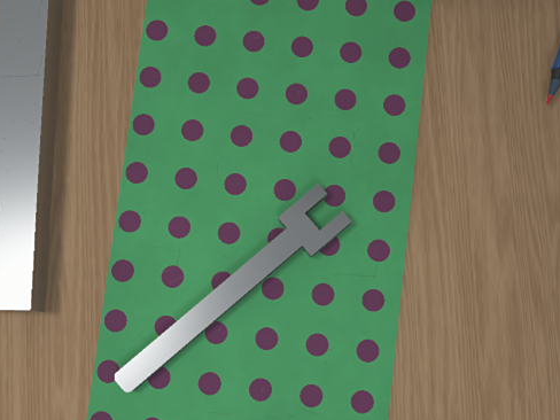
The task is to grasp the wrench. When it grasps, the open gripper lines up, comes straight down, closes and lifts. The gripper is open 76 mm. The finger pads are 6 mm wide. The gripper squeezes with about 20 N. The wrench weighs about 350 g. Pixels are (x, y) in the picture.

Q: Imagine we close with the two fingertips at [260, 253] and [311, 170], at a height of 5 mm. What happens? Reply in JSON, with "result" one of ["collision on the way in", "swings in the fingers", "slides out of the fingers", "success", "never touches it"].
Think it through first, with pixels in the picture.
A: Way in: a finger hits the wrench at [263, 255].
Answer: {"result": "collision on the way in"}
